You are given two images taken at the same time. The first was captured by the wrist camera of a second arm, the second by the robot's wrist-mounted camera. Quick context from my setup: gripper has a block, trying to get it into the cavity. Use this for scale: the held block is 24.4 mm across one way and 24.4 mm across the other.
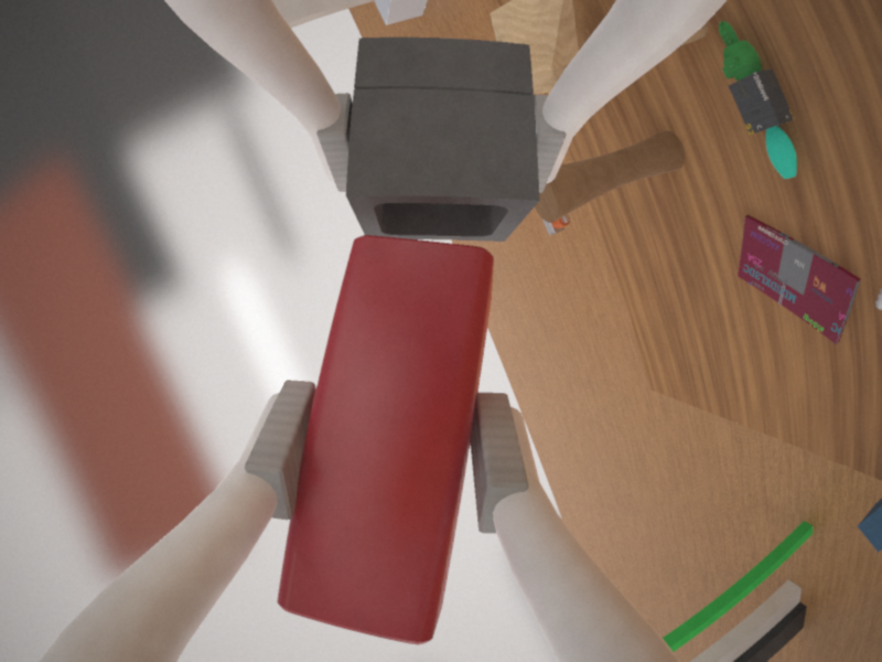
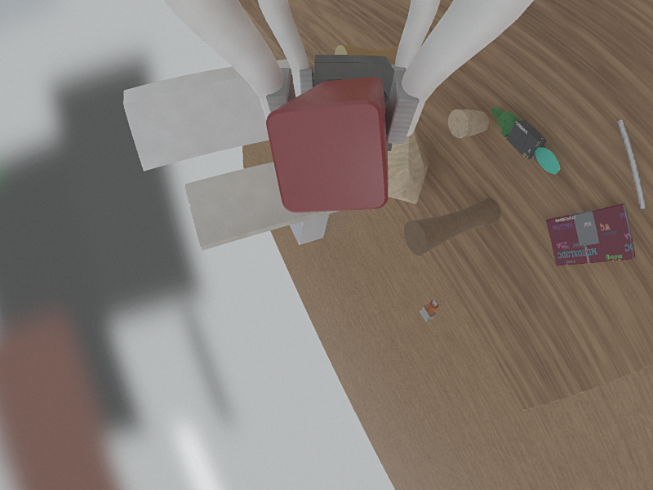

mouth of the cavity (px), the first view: [439, 221]
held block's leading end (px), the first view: [428, 270]
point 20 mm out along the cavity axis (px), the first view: [438, 316]
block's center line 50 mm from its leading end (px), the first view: [377, 544]
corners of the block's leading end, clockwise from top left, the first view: [355, 233], [490, 247], [487, 301], [381, 288]
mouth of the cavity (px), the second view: [355, 116]
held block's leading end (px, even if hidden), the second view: [352, 110]
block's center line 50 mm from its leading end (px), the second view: [335, 145]
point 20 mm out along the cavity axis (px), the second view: [359, 141]
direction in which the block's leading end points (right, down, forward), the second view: [0.16, -0.54, 0.83]
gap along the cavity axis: 12.0 mm
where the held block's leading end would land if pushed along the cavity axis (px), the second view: [350, 97]
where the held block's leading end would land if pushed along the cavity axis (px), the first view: [429, 209]
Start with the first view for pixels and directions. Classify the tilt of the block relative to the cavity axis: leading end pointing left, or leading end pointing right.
right
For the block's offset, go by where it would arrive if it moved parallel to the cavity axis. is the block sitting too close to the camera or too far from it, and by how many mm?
too close to the camera, 9.2 mm
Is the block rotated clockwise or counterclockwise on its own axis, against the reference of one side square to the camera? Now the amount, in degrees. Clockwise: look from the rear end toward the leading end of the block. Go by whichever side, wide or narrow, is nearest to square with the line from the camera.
counterclockwise, 11 degrees
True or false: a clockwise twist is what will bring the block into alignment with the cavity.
True
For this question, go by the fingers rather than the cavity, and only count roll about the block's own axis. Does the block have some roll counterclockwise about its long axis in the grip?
yes
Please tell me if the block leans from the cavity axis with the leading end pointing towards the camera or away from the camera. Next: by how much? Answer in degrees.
away, 16 degrees
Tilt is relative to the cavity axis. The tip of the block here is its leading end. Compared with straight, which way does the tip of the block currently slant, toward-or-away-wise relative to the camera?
Away from the camera
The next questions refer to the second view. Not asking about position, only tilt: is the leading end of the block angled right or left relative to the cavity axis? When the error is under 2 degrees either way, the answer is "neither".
right
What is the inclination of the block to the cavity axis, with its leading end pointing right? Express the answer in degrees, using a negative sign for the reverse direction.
+6
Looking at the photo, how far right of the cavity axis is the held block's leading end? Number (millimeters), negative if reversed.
-0.5
